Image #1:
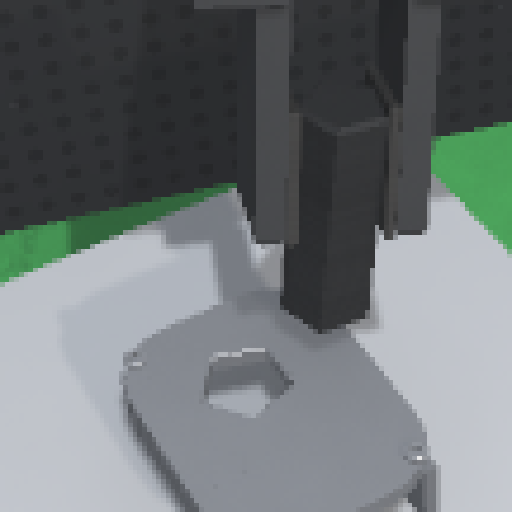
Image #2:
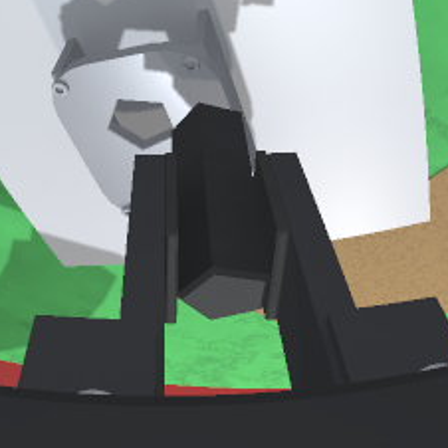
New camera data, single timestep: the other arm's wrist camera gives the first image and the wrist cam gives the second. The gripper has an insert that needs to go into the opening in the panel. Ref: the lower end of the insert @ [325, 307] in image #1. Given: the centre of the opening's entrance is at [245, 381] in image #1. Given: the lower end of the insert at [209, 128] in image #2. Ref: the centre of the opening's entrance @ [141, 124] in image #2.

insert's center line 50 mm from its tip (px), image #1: [343, 105]
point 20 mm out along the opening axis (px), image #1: [235, 314]
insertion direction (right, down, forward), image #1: [0.01, 0.73, 0.68]
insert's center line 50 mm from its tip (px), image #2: [226, 296]
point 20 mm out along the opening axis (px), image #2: [127, 177]
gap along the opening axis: 9 mm
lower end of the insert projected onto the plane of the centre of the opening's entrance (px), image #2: [211, 105]
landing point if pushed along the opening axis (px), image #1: [327, 335]
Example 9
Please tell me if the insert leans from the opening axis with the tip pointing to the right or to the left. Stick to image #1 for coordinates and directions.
left
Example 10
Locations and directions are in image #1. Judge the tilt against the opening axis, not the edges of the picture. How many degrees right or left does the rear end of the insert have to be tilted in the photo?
7.5° left.
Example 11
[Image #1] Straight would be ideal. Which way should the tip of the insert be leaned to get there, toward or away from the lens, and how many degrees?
Away from the lens, 4.3°
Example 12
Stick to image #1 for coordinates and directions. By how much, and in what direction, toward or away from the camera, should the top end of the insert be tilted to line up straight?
4.3° toward the camera
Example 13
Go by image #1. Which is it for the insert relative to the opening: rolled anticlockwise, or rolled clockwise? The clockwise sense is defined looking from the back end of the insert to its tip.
clockwise
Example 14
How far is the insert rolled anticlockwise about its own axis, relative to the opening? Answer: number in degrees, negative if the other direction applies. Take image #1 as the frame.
-18.0
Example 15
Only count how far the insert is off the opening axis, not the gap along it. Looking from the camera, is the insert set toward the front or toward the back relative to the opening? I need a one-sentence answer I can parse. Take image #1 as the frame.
It is set toward the back.
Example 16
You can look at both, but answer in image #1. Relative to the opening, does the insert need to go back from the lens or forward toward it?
Forward toward the lens, 10 mm.
